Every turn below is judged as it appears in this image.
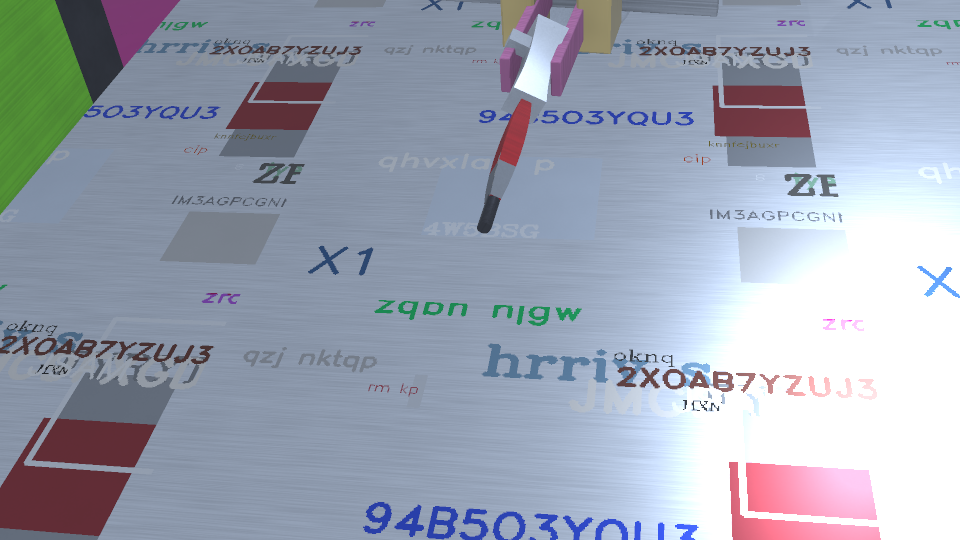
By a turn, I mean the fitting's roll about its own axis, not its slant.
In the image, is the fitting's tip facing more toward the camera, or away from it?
toward
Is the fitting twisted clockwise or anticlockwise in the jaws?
clockwise
